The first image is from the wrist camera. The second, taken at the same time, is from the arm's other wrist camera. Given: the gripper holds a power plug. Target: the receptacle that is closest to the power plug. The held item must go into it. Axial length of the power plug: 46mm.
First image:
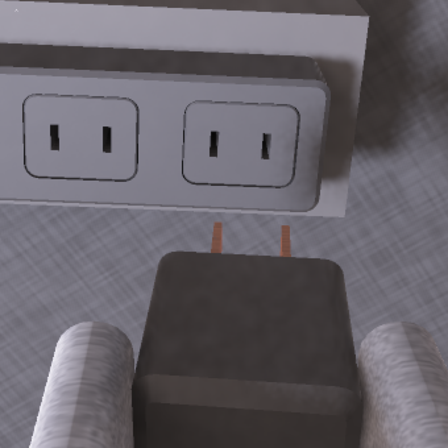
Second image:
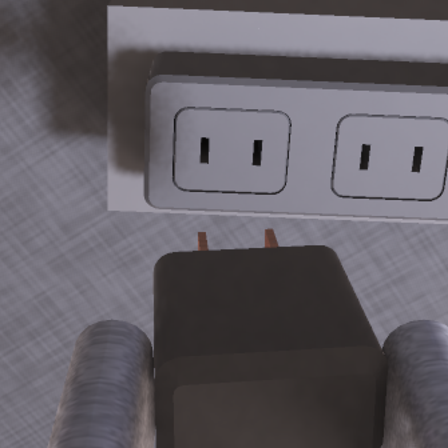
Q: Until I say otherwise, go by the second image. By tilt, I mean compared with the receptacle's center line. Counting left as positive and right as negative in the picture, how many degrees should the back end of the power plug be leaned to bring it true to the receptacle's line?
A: 5°
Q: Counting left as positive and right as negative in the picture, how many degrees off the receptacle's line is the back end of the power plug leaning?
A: -5°
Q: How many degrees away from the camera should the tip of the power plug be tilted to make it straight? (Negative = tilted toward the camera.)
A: -3°
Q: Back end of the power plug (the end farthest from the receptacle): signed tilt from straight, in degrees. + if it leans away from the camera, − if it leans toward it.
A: -3°
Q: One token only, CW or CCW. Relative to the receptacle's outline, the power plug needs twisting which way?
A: CW
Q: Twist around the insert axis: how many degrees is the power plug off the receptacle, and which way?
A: 3°, counterclockwise
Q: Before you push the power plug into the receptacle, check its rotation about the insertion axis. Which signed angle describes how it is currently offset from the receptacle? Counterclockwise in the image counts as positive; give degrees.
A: +3°
